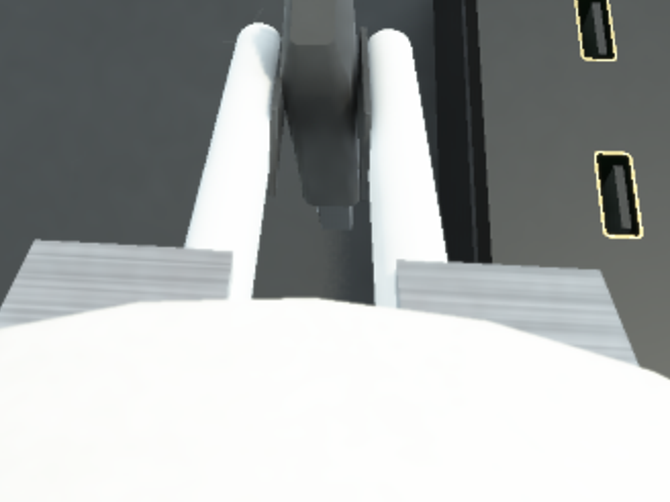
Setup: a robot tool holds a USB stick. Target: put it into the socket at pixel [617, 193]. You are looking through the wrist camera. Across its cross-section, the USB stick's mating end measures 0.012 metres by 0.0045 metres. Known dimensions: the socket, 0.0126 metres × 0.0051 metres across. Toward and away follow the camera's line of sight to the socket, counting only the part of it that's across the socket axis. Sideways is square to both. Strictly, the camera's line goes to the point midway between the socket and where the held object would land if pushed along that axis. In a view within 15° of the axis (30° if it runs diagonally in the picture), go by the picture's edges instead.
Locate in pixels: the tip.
[337, 189]

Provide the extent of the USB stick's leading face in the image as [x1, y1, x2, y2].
[321, 150, 353, 230]

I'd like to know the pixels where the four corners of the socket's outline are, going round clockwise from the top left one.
[595, 153], [629, 155], [640, 236], [605, 234]

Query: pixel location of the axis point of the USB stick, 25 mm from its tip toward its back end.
[327, 115]

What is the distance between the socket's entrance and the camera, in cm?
18.4 cm

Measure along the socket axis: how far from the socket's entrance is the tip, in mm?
3 mm

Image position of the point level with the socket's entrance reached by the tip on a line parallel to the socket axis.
[337, 197]

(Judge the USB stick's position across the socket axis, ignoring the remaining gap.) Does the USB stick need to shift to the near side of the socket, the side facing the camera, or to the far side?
far

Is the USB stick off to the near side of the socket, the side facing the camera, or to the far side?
near

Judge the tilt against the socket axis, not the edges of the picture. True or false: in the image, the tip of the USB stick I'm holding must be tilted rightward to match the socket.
False

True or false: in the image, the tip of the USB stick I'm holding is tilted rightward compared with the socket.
True

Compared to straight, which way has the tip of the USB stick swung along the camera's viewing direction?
Away from the camera

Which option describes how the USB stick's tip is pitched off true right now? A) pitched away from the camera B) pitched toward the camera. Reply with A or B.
A
